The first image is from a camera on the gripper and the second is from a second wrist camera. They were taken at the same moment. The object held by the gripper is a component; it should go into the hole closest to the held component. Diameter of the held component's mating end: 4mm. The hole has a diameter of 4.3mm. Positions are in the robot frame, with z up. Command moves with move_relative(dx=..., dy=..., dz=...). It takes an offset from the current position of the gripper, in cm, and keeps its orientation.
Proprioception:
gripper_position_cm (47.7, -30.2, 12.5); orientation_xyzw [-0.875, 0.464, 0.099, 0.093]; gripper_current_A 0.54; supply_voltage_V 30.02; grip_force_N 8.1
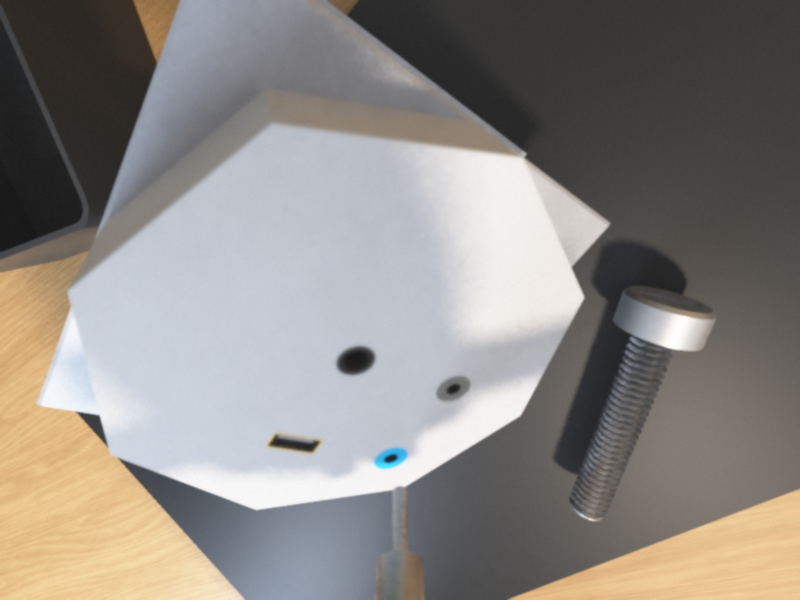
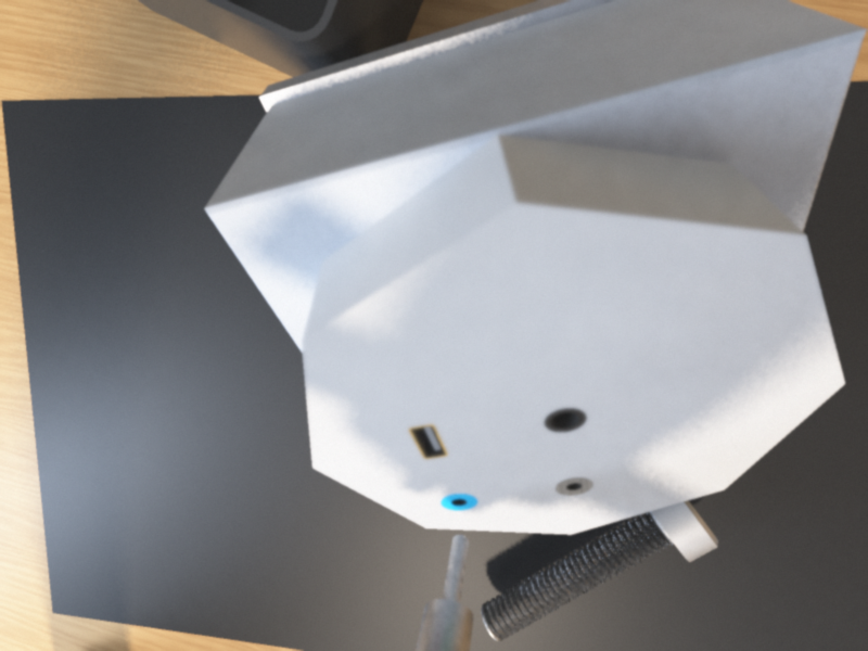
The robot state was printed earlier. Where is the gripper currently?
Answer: (47.7, -30.2, 12.5)
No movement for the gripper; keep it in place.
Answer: move_relative(dx=0.0, dy=0.0, dz=0.0)
